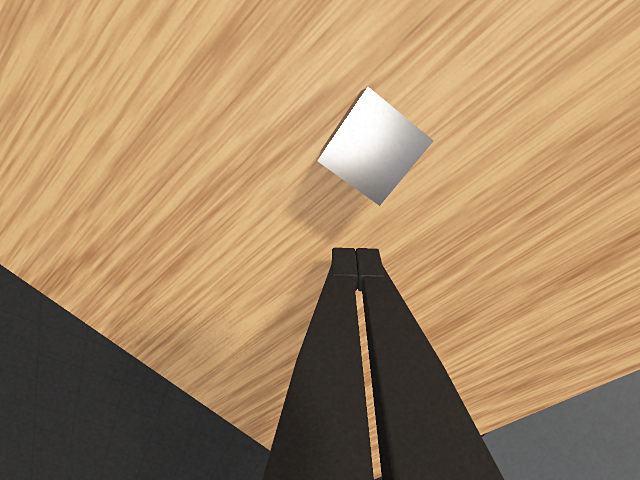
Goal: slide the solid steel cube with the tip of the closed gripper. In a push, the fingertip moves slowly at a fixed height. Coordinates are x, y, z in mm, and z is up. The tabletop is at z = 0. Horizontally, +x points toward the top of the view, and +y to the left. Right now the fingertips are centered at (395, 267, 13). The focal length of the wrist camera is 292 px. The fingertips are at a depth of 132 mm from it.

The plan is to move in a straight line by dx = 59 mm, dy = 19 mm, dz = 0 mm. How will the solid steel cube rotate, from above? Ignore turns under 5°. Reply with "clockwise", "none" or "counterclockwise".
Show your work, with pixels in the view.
The push goes from (355, 255) to (310, 110).
In the view, it goes mostly up.
The center of mass is at (369, 146).
The push's line passes left of the center of mass.
Pushing up, left of the center of mass, turns it clockwise.
Answer: clockwise

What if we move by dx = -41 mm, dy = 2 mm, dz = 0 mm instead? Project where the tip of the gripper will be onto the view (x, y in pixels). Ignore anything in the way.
(347, 326)

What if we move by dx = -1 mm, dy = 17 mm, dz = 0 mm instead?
(317, 256)
